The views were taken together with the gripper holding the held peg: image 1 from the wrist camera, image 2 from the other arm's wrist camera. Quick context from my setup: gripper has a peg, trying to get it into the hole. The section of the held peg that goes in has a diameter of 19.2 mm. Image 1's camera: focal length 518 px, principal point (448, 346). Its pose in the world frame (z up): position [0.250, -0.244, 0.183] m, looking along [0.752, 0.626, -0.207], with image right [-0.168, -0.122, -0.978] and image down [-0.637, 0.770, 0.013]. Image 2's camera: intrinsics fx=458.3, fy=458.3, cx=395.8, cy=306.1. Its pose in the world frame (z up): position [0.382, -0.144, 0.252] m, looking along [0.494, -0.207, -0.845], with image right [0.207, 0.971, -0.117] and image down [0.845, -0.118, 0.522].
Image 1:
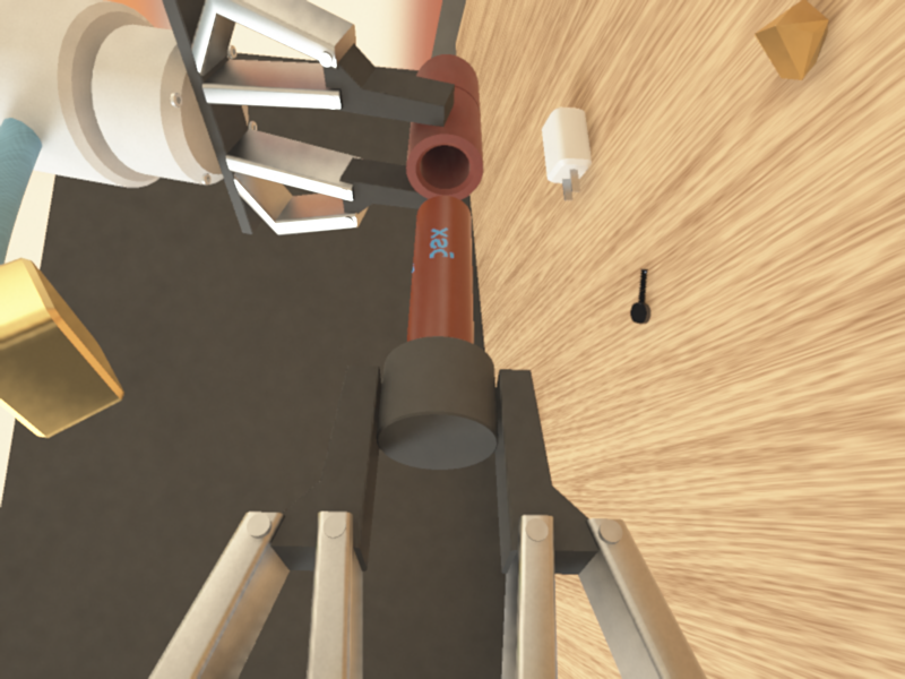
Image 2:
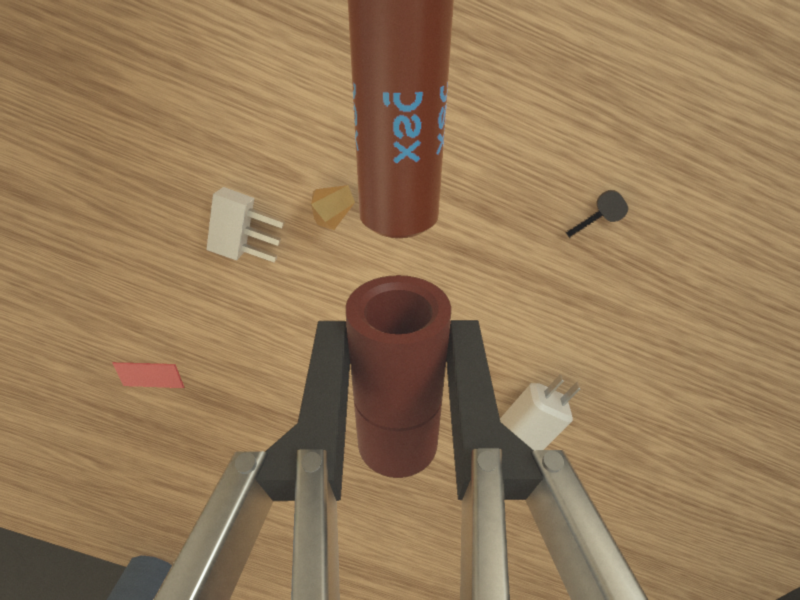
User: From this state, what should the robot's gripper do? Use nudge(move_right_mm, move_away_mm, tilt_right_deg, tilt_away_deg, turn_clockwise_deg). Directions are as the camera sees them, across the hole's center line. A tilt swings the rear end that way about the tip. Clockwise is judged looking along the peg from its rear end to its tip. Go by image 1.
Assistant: nudge(0.0, -0.1, 0, 0, 0)
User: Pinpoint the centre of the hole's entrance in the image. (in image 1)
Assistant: (445, 170)
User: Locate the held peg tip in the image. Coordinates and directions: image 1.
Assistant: (444, 214)
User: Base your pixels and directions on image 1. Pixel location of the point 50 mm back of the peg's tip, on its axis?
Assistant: (440, 320)
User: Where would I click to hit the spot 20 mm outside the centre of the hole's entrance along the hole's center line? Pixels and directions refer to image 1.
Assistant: (444, 201)
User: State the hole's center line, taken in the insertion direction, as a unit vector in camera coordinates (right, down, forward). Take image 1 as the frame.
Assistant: [0.01, -0.79, 0.61]
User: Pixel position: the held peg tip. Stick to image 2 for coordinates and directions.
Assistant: (399, 221)
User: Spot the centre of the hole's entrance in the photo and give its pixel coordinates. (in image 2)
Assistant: (398, 306)
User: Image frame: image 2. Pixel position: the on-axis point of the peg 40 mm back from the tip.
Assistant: (400, 35)
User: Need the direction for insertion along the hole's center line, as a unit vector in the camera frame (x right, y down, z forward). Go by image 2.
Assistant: [0.00, 0.76, 0.65]
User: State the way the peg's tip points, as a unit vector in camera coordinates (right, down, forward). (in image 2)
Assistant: [0.00, 0.76, 0.65]
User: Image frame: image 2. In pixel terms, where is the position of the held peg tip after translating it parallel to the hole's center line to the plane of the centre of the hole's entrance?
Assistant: (398, 306)
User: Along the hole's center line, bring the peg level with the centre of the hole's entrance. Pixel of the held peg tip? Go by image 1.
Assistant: (445, 170)
